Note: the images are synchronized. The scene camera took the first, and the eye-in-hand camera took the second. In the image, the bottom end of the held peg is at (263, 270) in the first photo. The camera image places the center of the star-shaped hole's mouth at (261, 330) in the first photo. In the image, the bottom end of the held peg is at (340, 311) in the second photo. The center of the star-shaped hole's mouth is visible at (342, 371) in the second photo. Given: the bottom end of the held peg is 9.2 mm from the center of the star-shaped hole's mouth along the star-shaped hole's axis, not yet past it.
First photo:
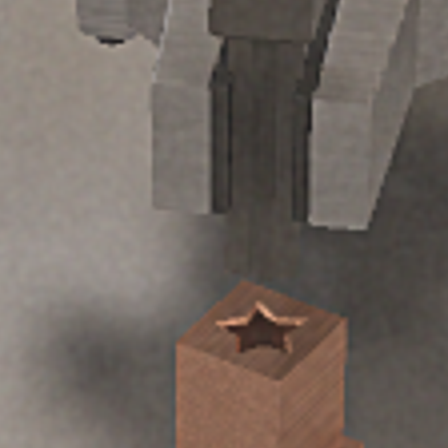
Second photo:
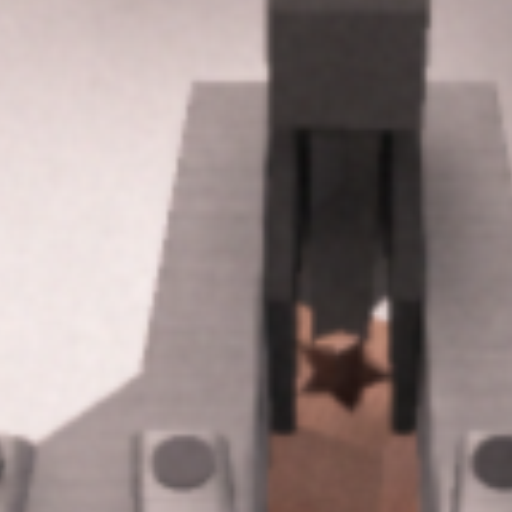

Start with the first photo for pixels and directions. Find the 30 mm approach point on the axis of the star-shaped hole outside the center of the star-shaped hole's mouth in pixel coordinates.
(264, 131)
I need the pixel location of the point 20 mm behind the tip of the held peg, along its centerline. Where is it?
(266, 126)
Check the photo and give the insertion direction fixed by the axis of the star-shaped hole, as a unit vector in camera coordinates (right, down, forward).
[-0.04, 0.75, 0.66]
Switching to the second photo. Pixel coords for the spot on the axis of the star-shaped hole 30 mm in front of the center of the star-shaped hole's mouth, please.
(342, 156)
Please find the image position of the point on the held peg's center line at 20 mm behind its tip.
(343, 183)
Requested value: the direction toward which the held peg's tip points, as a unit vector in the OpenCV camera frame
[-0.01, 0.76, 0.65]
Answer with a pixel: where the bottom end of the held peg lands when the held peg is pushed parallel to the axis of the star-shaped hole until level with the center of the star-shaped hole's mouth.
(340, 371)
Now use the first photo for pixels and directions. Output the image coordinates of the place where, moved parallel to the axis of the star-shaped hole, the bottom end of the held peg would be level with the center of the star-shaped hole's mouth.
(262, 329)
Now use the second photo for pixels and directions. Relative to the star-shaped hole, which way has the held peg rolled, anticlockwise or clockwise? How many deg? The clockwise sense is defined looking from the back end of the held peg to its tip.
23 degrees anticlockwise
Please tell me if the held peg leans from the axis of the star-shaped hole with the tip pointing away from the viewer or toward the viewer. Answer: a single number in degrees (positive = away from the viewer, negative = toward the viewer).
+6
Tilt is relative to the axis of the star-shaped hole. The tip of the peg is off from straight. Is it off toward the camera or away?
away
